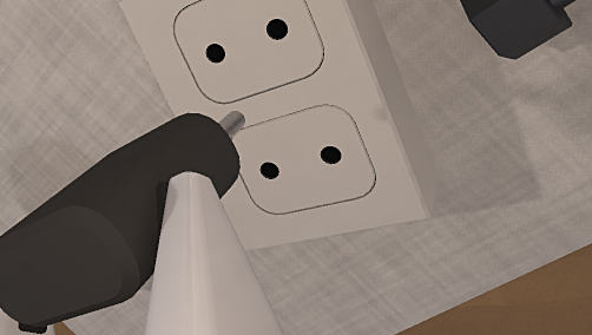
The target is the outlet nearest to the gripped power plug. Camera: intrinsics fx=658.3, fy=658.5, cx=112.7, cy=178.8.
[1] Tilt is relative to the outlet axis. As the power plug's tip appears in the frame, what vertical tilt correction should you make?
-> Tip tilted up

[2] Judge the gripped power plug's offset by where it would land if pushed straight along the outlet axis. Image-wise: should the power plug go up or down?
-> Up

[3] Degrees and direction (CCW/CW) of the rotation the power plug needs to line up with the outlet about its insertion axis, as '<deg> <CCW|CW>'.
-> 9.2 CW

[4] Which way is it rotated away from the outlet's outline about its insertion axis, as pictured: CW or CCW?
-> CCW

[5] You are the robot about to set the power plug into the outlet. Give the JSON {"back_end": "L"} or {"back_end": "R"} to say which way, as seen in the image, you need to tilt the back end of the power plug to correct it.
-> {"back_end": "R"}

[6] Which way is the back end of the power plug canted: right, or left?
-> It's canted left.

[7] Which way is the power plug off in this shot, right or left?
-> It's off to the right.
